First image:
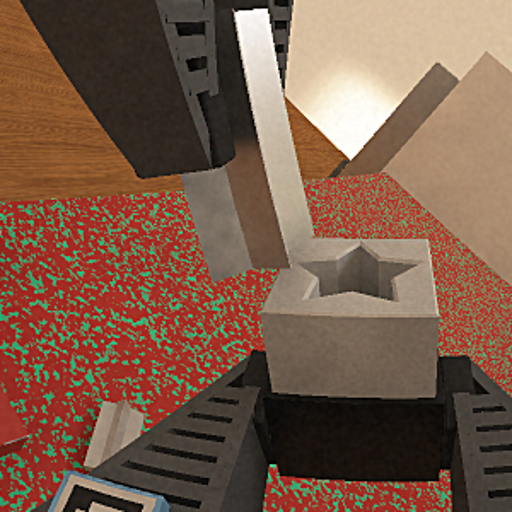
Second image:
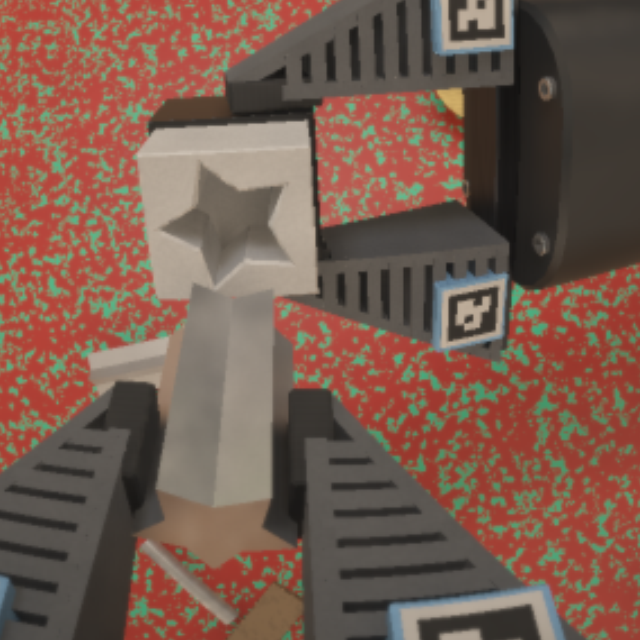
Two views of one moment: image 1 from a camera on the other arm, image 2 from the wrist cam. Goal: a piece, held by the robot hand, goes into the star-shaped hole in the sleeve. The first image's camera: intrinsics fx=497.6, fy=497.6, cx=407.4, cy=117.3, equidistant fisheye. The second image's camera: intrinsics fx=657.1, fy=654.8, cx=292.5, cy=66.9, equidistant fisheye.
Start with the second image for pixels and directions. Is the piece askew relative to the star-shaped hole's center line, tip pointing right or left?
left
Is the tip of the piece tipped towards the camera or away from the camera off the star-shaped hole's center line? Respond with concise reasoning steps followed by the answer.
Tip at (231, 326)
30 mm back along its center line: (219, 457)
If it were straight, that would be at (216, 433)
The difference has a component of 25.3 px away from the camera
At about 4.91 px/mm, that's 25.3 / 4.91 = 5.2 mm
Its rear end leans asin(5.2 / 30) = 10° that way, so its tip points towards the camera
Final answer: towards
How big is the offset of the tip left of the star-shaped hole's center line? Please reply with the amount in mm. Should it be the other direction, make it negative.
-3.4
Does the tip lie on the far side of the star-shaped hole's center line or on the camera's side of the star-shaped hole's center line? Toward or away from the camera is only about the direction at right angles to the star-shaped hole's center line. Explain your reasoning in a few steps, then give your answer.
The second image: tip at (231, 326), star-shaped hole at (229, 228)
The first image: tip at (256, 253), star-shaped hole at (355, 270)
Let g be the gap along the axis, d the offset away from the second image's camera, and s the offset to the right in the second image
s ≈ 3.4 mm
In the second image it looks 17.4 mm out along the axis: 0.4 g + 0.92 d - 0.03 s = 17.4
In the first image it looks 3.3 mm out along the axis: 0.88 g + 0.16 d - 0.44 s = 3.3
Solving: g = 2.2 mm, d = 18.1 mm
Final answer: far side
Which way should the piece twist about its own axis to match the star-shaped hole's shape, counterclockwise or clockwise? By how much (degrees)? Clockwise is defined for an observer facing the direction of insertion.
clockwise, 10°
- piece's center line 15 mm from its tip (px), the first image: (235, 177)
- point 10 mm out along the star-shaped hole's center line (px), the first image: (353, 220)
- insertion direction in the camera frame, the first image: [-0.01, 0.98, 0.18]
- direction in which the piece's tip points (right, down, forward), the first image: [0.17, 0.97, 0.17]
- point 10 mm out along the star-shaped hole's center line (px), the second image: (223, 252)
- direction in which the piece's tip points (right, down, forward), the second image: [-0.01, -0.33, 0.95]
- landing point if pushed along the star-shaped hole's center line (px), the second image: (232, 319)
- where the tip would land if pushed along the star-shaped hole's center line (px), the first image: (257, 264)
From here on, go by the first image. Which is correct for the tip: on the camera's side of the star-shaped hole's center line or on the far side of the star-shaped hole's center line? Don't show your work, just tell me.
far side
